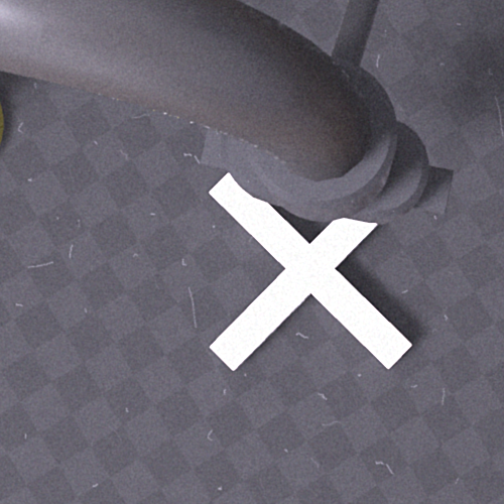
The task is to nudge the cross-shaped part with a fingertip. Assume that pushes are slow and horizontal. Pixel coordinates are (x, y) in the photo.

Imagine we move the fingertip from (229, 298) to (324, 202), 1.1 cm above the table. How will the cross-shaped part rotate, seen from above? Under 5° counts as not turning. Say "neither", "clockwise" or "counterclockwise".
clockwise
